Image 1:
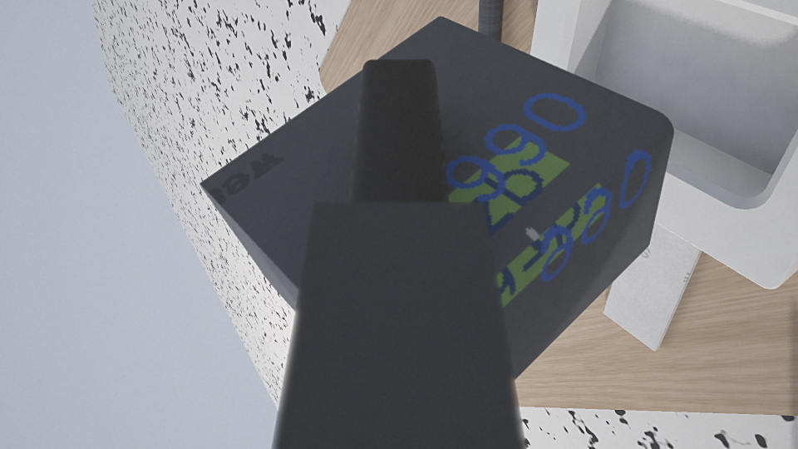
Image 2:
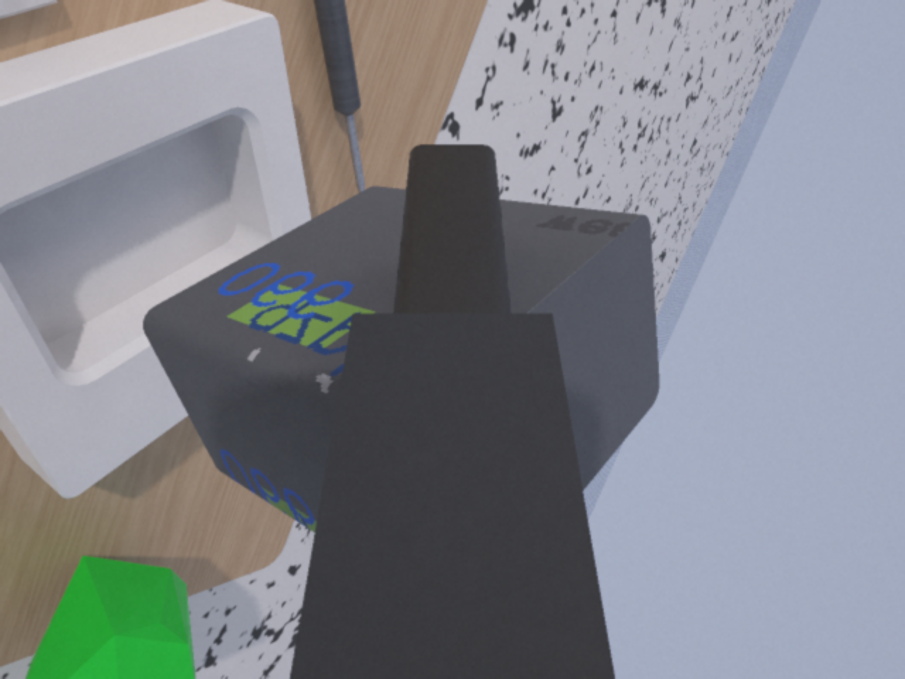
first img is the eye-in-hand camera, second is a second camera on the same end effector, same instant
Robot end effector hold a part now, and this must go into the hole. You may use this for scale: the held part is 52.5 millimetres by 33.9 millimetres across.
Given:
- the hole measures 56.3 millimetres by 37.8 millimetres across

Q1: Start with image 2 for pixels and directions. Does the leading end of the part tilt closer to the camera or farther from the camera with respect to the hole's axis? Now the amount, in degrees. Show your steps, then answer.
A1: If it were straight, the part would be seen about 52° from end-on
It's seen about 38° from end-on
Its back end leans 52 - 38 = 14° closer to the camera, so its leading end points farther from the camera
Final answer: farther, 14 deg
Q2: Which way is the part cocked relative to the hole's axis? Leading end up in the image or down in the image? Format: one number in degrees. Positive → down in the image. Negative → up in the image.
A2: 7
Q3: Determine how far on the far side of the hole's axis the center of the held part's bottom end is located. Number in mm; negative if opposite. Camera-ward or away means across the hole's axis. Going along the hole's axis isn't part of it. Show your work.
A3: Image 2: leading end at (305, 323), hole at (163, 244)
Image 1: leading end at (538, 130), hole at (664, 81)
Let g be the gap along the axis, d the offset away from image 2's camera, and s the offset downward in image 2
s ≈ 0.1 mm
In image 2 it looks 27.4 mm out along the axis: 0.64 g + 0.77 d = 27.4
In image 1 it looks -2.1 mm across the axis (down is positive): -0.98 d + 0.18 s = -2.1
Solving: g = 40.2 mm, d = 2.2 mm
Final answer: 2.2
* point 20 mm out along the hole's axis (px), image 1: (608, 108)
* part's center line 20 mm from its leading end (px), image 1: (465, 191)
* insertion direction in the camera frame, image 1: [0.80, -0.40, 0.45]
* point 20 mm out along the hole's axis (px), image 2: (226, 278)
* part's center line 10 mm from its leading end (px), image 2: (340, 334)
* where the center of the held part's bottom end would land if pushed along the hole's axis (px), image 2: (171, 248)
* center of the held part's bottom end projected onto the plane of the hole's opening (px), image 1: (662, 71)
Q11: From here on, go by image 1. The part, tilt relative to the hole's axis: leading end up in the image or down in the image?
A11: up
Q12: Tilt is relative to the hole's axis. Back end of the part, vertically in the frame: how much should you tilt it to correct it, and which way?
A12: 13°, up
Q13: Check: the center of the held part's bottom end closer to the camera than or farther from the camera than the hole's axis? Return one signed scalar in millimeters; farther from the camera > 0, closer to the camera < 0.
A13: -0.4
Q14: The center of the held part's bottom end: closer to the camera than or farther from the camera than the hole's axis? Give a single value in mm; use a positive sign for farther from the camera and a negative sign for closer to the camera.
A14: -0.4
